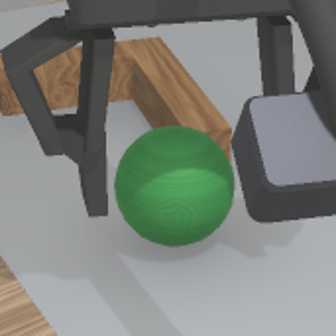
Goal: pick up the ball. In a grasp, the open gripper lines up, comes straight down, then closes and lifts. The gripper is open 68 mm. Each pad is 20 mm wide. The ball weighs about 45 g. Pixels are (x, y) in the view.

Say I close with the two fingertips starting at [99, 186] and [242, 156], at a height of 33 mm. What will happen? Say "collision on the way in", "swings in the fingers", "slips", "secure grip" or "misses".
secure grip
